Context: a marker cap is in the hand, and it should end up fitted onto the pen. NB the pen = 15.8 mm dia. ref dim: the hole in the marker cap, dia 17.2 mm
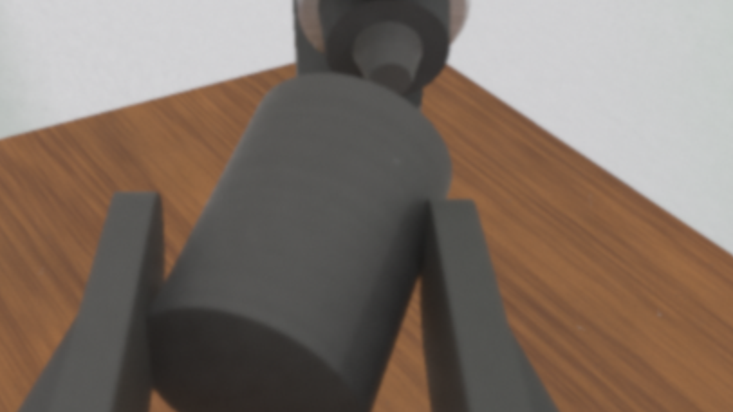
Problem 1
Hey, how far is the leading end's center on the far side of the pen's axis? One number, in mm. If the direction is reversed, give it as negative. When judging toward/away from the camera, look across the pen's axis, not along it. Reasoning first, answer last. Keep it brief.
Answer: Leading end at [351, 149], pen at [390, 80]
Gap along the axis ≈ 14.5 mm
Pushed straight on, it lands at [347, 62]
Its miss has a component of 20.2 px toward the camera
Scale that way ≈ 7.16 px/mm
Offset = 20.2 / 7.16 = 2.8 mm
=> -2.8
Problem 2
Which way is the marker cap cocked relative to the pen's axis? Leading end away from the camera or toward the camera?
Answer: Toward
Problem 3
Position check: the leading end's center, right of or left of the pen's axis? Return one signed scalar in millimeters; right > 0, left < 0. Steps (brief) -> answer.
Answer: Leading end at [351, 149], pen at [390, 80]
Gap along the axis ≈ 14.5 mm
Pushed straight on, it lands at [347, 62]
Its miss has a component of 41.3 px left
Scale that way ≈ 9.11 px/mm
Offset = 41.3 / 9.11 = 4.5 mm
=> -4.5
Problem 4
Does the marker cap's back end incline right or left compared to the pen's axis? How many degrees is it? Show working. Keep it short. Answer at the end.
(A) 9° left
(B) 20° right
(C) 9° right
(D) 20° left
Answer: Leading end at [351, 149]
20 mm back along its center line: [284, 302]
If it were straight, that would be at [358, 299]
The difference has a component of 75.0 px left
At about 11.26 px/mm, that's 75.0 / 11.26 = 6.7 mm
Its back end leans asin(6.7 / 20) = 20° that way, so its leading end points right
=> D
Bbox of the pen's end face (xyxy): [368, 63, 411, 96]
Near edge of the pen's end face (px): [389, 63]
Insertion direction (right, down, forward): [0.08, -0.58, 0.81]
